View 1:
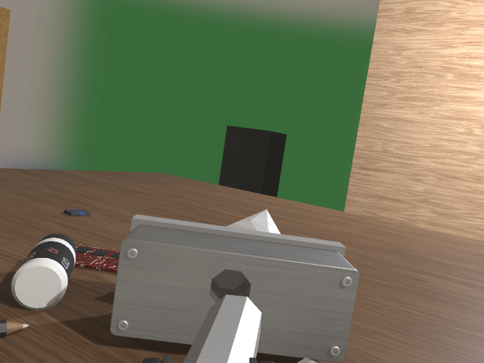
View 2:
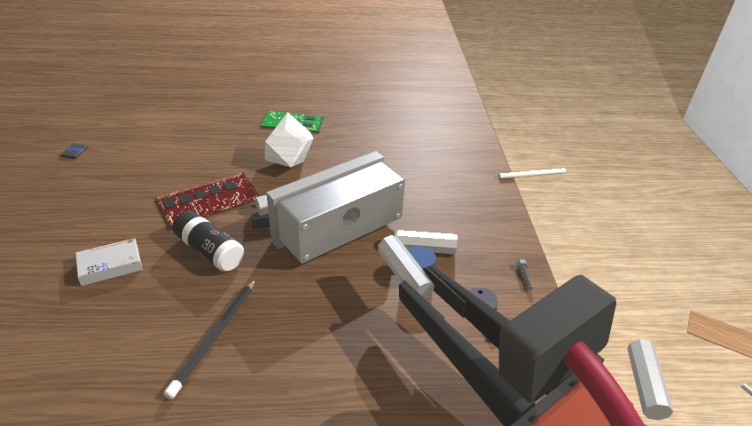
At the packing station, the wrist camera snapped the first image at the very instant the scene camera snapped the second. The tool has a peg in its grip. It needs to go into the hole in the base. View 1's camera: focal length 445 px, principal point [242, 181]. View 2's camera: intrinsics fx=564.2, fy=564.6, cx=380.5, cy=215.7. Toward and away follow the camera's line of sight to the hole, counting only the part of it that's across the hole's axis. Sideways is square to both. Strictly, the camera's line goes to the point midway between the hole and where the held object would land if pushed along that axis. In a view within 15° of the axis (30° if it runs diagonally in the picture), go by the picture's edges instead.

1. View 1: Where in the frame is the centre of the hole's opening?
[230, 289]
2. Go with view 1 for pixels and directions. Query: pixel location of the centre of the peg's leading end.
[235, 320]
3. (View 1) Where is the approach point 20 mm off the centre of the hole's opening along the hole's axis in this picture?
[231, 306]
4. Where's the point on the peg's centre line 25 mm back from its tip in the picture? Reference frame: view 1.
[222, 358]
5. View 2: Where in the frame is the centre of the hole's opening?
[351, 216]
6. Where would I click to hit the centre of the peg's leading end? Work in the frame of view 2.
[387, 244]
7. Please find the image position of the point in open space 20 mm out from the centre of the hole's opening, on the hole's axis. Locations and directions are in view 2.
[366, 230]
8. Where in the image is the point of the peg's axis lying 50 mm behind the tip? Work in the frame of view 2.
[422, 290]
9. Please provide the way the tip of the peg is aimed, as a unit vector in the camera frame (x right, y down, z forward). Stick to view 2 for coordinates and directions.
[-0.47, -0.60, 0.65]
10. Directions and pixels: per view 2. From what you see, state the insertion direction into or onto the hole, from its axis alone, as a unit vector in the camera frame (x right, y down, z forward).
[-0.60, -0.53, 0.60]
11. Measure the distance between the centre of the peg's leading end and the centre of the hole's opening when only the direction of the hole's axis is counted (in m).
0.048 m
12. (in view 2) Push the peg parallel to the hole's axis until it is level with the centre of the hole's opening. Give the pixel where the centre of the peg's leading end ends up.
[351, 210]
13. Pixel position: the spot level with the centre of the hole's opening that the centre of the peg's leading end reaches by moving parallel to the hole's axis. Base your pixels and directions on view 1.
[231, 275]
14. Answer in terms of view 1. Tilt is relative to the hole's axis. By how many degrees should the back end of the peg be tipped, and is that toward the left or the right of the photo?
9°, toward the right.
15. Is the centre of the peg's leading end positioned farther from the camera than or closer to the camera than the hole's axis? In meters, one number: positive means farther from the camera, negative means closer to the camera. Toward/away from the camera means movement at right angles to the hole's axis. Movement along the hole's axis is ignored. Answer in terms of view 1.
-0.006
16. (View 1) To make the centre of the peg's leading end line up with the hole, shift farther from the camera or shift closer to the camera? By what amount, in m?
farther, 0.006 m
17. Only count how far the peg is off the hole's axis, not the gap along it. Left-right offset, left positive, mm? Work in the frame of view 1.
-1 mm
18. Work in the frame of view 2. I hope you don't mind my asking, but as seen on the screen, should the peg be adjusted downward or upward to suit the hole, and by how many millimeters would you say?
Downward, 3 mm
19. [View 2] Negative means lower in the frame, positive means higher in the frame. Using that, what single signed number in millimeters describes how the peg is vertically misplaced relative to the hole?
+3 mm
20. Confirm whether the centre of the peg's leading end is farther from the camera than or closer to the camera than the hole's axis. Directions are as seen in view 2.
closer
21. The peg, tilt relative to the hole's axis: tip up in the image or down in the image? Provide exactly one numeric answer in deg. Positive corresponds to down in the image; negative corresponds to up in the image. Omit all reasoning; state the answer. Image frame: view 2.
-9
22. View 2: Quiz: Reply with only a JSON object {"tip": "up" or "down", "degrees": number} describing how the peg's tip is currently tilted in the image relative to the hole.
{"tip": "up", "degrees": 9}
